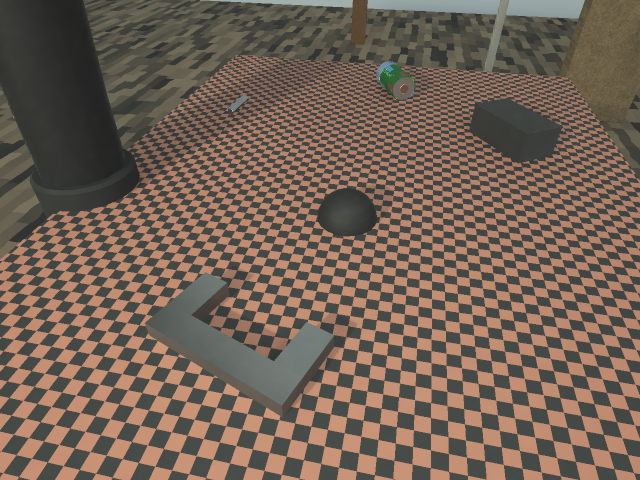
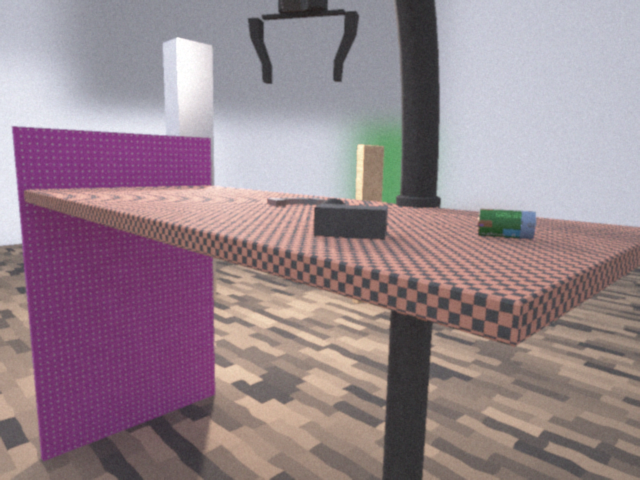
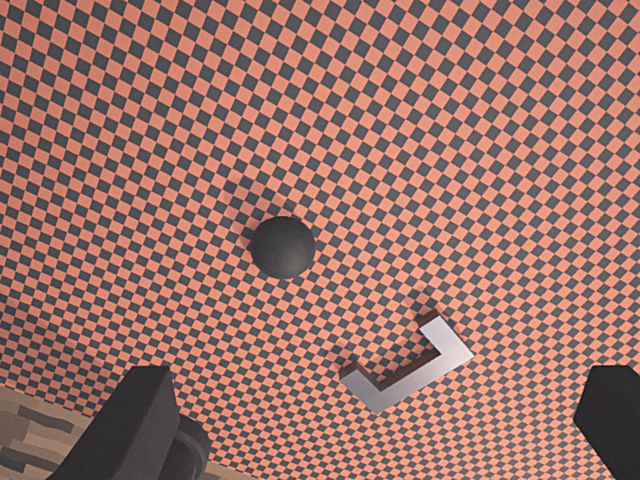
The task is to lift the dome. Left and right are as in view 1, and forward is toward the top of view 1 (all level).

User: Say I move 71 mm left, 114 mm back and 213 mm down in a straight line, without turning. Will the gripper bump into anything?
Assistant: Yes.
